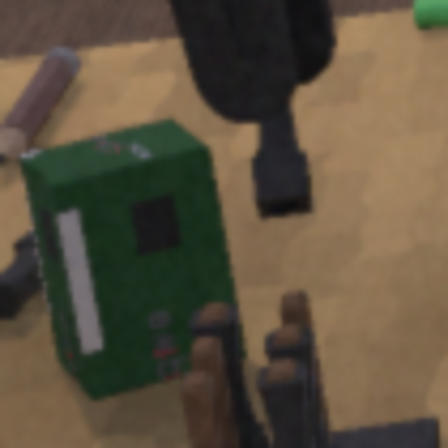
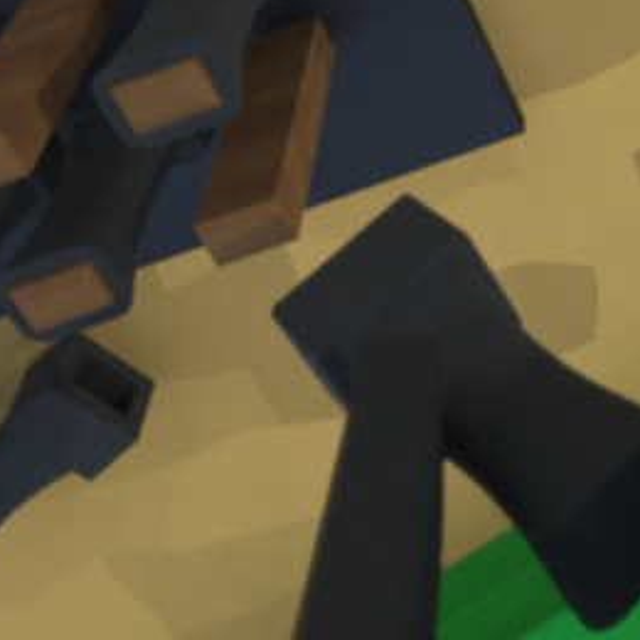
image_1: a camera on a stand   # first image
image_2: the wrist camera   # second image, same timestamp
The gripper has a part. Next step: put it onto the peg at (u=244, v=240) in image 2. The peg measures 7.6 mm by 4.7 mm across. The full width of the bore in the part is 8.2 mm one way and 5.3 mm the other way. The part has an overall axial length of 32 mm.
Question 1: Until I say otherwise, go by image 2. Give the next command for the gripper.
Tilt the part's tail end 28° left and 20° farther from the camera, pivoting on its leading end. Twist it 4° clockwise, as seen from its tail end. Move the part 10.4 mm left and 7.1 mm farther from the camera. Then slide it straight on.
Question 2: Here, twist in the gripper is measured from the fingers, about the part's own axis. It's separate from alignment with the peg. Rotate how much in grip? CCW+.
-30°
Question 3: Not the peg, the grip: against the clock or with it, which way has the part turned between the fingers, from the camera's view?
against
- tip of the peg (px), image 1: (292, 297)
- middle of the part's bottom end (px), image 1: (284, 207)
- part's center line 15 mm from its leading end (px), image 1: (277, 129)
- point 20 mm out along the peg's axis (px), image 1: (274, 192)
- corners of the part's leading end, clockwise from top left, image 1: (254, 201), (310, 194), (314, 213), (259, 220)
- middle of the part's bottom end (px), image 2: (370, 294)
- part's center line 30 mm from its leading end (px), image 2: (613, 503)
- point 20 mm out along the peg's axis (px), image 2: (197, 421)
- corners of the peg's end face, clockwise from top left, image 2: (205, 238), (267, 216), (282, 241), (220, 263)
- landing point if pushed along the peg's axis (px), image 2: (381, 189)
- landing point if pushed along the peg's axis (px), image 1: (296, 273)
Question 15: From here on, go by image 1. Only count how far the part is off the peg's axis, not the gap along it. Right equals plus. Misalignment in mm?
1.3 mm
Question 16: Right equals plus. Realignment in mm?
-1.3 mm
